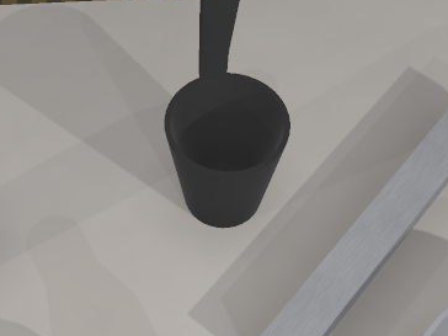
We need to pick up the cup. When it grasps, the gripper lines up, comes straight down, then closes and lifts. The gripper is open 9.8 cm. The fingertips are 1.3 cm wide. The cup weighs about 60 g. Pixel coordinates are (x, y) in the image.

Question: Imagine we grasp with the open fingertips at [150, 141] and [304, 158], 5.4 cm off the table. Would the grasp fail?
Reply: No
